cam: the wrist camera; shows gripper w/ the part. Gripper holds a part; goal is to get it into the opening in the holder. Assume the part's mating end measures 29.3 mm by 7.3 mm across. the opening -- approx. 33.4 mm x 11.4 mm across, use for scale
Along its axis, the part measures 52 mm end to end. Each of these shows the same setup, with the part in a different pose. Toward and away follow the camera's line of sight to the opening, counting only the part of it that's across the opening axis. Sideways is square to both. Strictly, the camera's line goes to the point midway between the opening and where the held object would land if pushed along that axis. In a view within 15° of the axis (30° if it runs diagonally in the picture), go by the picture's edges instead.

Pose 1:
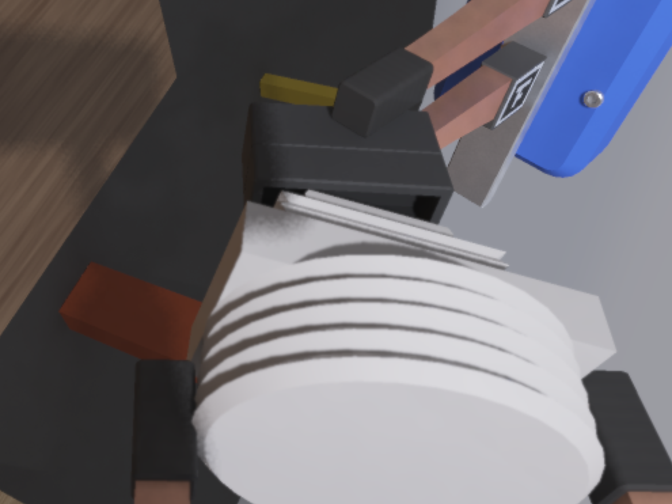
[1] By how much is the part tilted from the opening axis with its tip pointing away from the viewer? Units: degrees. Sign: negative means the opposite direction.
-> 3
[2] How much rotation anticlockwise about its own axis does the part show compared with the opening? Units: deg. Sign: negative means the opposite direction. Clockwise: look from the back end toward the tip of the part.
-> -11
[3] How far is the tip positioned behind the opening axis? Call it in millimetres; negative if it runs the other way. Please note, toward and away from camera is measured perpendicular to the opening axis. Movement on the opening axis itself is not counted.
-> 2
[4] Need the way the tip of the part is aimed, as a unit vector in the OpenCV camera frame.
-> [0.15, -0.73, 0.66]

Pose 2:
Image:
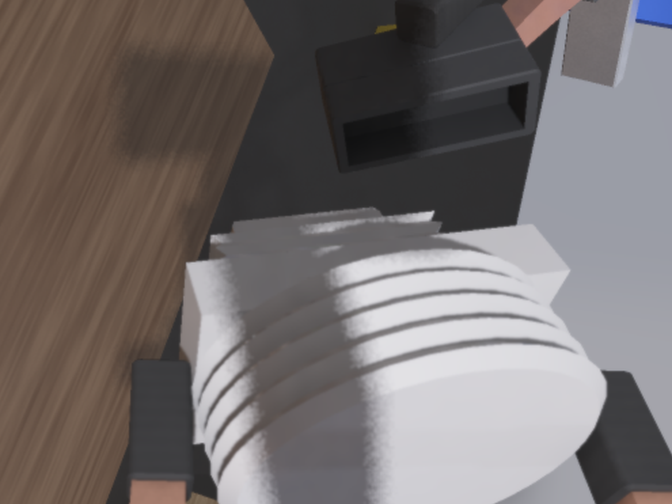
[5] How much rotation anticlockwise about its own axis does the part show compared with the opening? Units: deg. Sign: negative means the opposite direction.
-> -19
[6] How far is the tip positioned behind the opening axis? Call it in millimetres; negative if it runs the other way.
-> 3
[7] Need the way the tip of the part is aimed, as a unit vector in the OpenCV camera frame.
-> [-0.18, -0.69, 0.70]
